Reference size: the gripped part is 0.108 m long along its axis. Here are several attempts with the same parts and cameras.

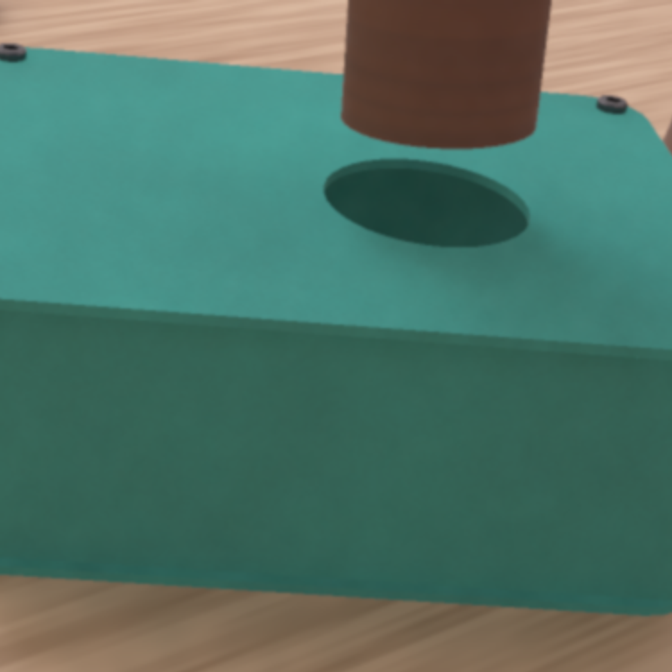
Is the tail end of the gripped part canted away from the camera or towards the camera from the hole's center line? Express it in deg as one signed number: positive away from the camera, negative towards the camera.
4
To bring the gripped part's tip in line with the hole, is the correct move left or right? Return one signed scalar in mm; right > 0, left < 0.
0.5
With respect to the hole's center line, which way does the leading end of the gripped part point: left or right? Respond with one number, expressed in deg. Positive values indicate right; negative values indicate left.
5

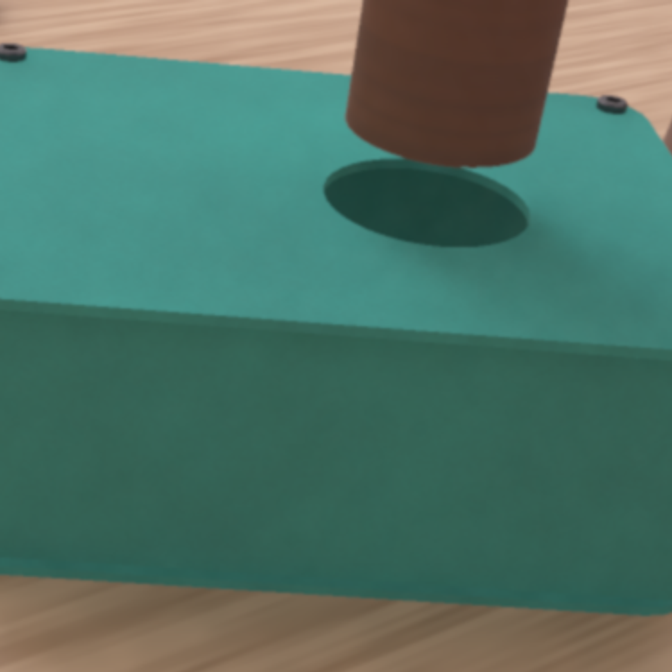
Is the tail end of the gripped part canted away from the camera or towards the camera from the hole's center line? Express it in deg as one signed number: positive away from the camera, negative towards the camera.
0
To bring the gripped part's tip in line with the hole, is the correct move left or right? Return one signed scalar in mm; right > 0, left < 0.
0.0
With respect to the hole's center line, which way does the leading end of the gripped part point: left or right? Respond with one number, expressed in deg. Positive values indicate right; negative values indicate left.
0

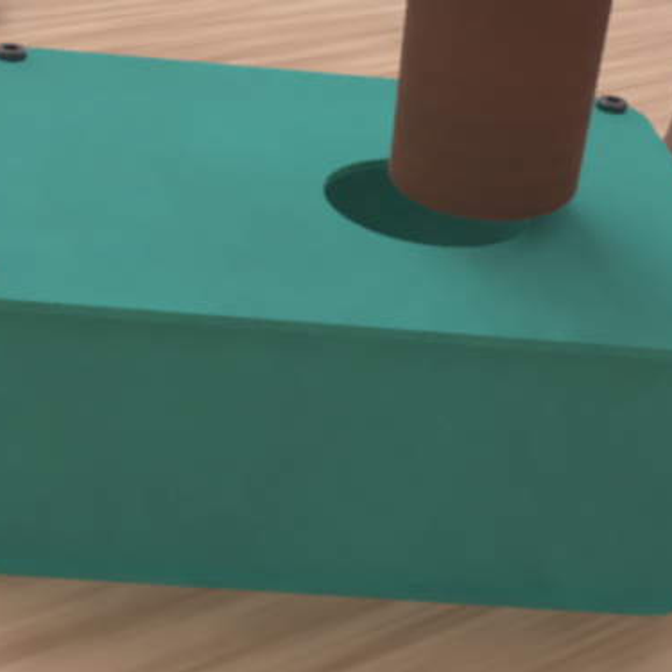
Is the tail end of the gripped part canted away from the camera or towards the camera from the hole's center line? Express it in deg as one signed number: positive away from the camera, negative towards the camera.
-5
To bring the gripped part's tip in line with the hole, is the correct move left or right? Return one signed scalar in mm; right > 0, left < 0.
-7.0
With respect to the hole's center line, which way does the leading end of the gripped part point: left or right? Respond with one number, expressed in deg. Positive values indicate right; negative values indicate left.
3

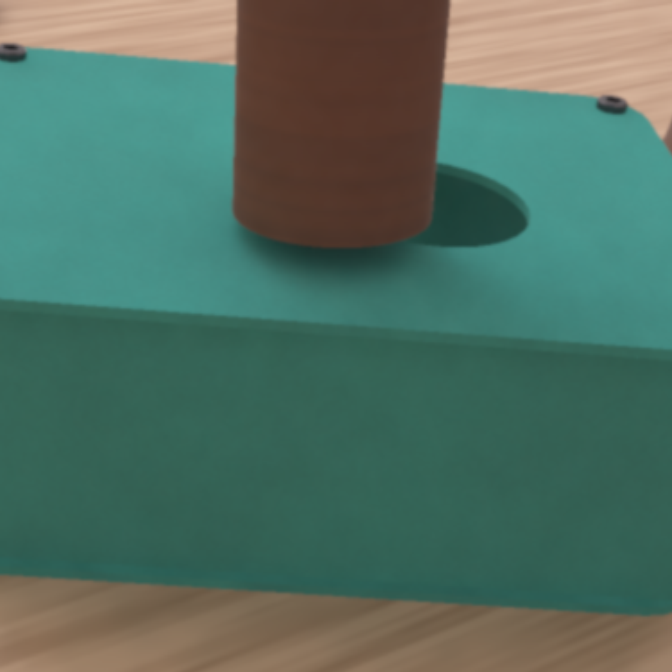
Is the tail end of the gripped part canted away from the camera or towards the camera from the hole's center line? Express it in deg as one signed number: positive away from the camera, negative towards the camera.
4
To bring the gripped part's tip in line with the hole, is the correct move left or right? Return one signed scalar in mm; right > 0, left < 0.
12.5
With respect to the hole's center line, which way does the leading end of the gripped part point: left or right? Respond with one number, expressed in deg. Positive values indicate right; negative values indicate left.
5

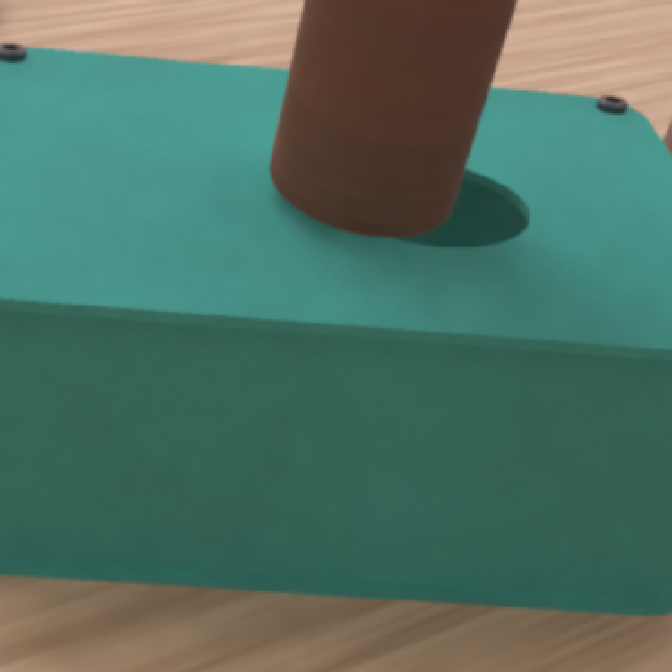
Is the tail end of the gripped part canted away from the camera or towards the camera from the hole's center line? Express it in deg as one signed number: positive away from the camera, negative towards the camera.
-7
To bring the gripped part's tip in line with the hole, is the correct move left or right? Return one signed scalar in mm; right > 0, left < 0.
9.4
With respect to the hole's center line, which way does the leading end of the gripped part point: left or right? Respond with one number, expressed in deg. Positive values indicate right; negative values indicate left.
-5

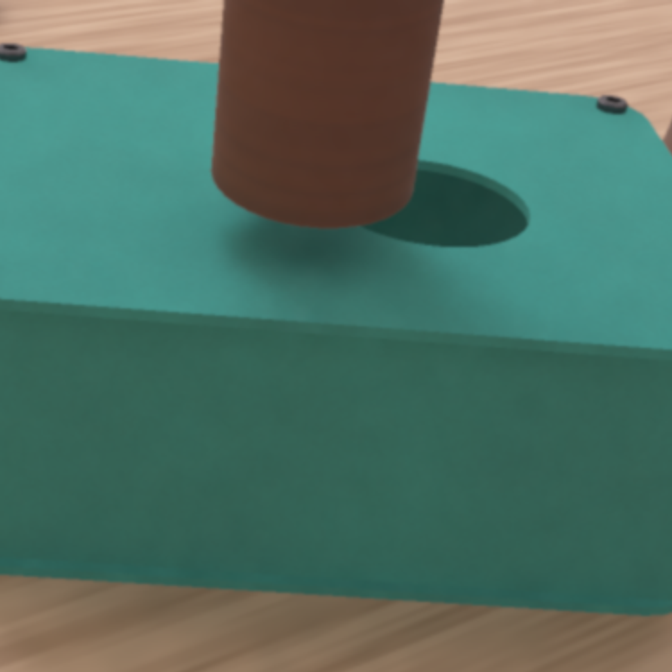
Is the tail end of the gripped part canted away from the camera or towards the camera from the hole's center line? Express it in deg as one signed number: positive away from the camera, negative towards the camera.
-5
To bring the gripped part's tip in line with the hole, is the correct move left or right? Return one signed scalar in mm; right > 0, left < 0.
15.8
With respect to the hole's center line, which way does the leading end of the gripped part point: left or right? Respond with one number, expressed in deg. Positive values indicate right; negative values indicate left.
1

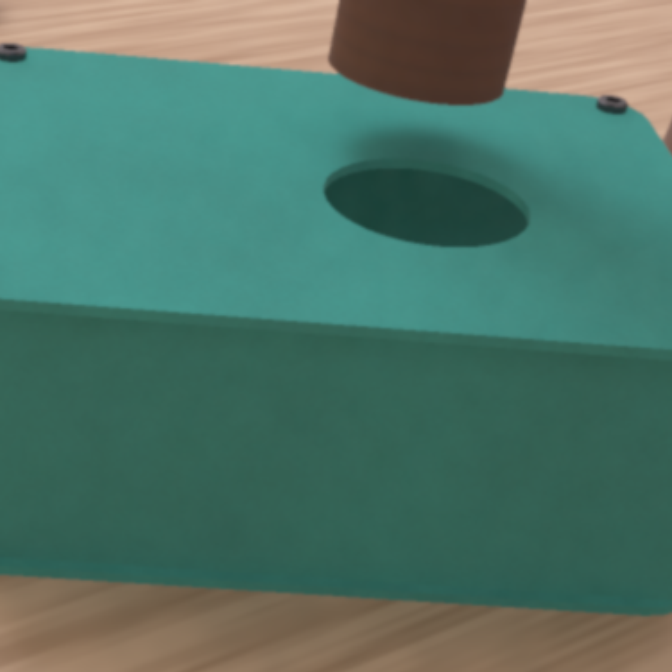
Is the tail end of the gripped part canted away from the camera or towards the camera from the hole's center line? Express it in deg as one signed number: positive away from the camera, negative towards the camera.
3
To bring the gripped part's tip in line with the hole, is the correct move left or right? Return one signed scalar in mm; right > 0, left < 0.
4.8
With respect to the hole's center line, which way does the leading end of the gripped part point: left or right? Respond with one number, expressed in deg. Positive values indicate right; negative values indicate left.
-2
